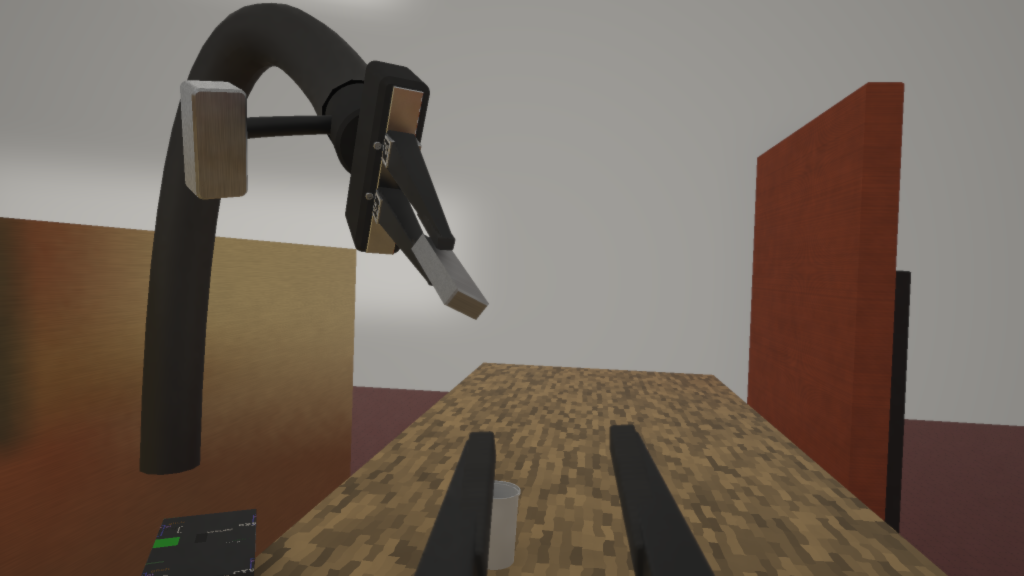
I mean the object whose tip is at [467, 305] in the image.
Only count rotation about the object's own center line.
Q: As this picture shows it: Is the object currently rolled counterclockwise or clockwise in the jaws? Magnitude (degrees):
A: Clockwise, 25°

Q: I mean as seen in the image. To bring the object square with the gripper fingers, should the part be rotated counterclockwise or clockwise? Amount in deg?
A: Counterclockwise, 25°

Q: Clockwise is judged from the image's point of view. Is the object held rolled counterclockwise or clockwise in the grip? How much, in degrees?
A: Clockwise, 25°

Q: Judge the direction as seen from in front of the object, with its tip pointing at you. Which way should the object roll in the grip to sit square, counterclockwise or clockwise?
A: Counterclockwise
